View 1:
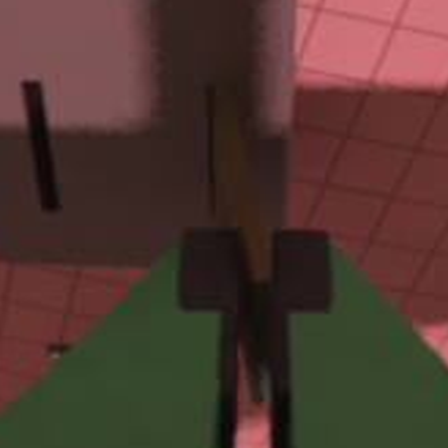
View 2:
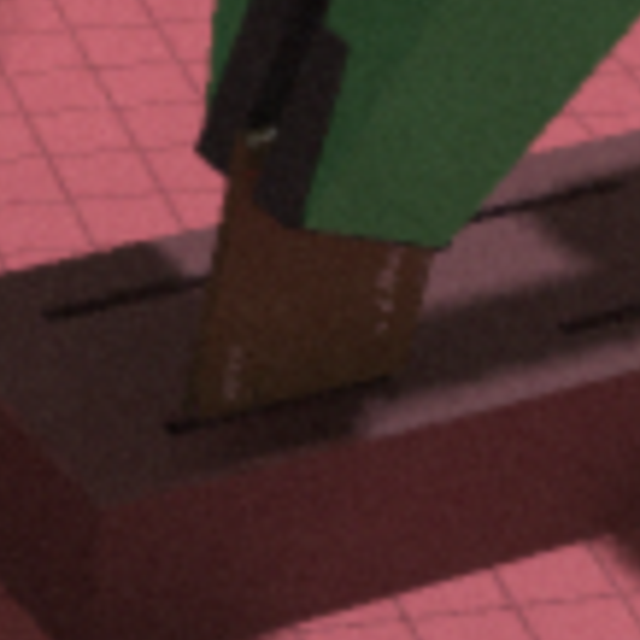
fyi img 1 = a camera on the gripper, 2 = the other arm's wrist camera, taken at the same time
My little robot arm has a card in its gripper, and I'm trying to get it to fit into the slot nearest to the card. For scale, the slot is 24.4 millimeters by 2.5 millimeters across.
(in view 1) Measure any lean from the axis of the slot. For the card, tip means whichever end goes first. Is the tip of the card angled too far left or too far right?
Too far left
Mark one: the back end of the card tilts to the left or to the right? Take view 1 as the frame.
right
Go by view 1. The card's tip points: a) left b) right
a
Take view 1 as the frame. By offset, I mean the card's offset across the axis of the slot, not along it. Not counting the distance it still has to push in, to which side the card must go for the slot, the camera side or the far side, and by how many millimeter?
To the far side, 1.9 mm.
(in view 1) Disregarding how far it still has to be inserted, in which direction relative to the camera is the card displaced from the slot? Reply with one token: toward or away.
toward
